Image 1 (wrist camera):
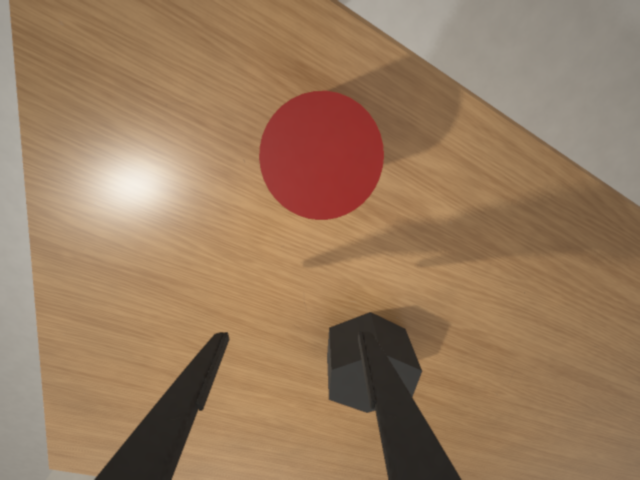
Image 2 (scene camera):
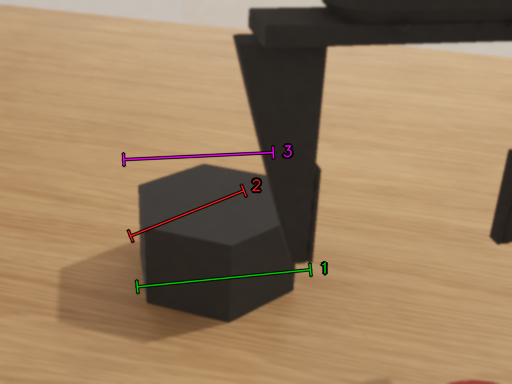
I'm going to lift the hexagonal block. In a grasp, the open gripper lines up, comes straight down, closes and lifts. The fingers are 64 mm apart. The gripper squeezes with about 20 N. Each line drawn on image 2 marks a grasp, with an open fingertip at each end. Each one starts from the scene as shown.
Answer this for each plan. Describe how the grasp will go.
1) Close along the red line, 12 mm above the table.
A finger catches its edge, and pushes it aside.
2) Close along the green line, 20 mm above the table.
It slips out as the fingers close.
